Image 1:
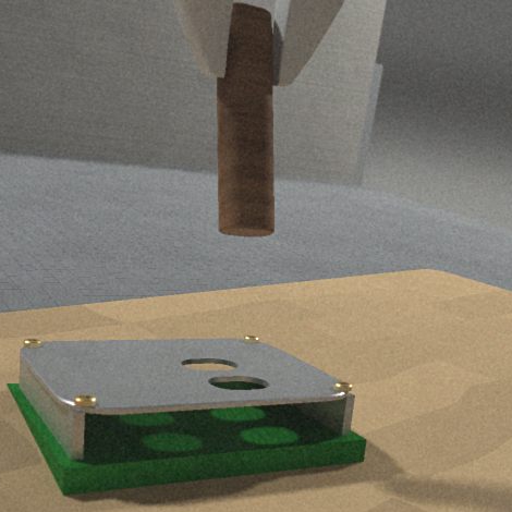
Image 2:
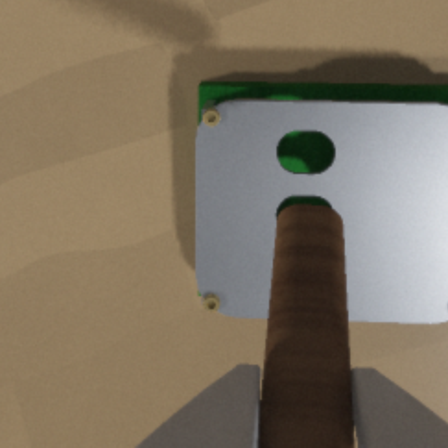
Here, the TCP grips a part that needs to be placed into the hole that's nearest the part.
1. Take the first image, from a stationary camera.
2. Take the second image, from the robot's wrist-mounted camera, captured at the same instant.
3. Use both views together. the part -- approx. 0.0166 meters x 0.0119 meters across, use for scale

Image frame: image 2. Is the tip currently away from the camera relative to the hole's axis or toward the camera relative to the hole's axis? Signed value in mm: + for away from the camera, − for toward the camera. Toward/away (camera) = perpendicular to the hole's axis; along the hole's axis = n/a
+4
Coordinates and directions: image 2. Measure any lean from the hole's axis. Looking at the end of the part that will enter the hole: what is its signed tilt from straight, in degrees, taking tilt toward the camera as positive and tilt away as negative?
17°
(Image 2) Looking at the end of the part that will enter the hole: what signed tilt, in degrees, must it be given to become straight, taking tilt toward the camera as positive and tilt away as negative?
-17°
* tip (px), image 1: [246, 232]
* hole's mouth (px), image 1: [238, 382]
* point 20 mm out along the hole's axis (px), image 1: [245, 316]
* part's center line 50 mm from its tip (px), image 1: [244, 57]
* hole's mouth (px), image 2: [305, 152]
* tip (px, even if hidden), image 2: [310, 222]
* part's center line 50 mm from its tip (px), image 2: [305, 423]
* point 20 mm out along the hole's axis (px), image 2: [307, 174]
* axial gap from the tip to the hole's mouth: 44 mm
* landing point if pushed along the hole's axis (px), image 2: [306, 163]
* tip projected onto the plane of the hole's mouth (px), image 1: [233, 379]
